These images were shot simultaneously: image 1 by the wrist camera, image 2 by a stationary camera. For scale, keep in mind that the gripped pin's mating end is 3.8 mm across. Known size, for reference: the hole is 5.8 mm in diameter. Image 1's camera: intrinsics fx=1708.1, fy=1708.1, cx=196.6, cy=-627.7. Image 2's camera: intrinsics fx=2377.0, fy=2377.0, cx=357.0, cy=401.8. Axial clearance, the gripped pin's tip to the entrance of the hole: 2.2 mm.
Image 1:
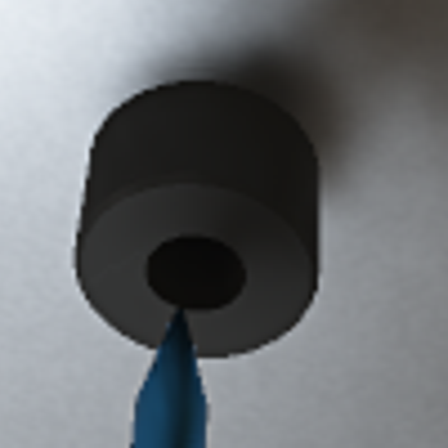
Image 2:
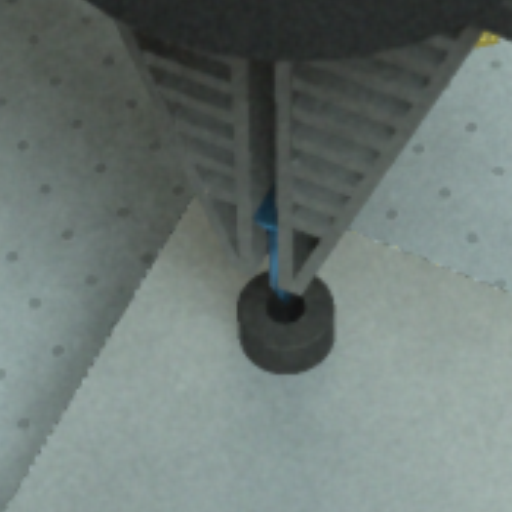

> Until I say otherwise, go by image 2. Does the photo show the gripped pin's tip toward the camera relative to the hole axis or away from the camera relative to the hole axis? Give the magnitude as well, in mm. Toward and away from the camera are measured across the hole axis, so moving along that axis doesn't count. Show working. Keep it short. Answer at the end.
Image 2: tip at [285, 303], hole at [285, 306]
Image 1: tip at [179, 312], hole at [195, 273]
Let g be the gap along the axis, d the offset away from image 2's camera, and s the offset to the right in image 2
s ≈ 0.0 mm
In image 2 it looks 0.4 mm out along the axis: 0.52 g + 0.85 d = 0.4
In image 1 it looks 2.0 mm out along the axis: 0.75 g - 0.36 d + 0.56 s = 2.0
Solving: g = 2.2 mm, d = -0.9 mm
Final answer: Toward, 0.9 mm
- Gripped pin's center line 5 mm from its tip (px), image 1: [172, 394]
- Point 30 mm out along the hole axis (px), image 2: [278, 188]
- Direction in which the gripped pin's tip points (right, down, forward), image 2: [0.01, 0.49, 0.87]
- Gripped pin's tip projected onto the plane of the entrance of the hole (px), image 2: [286, 311]
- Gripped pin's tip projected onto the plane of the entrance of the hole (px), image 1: [182, 278]
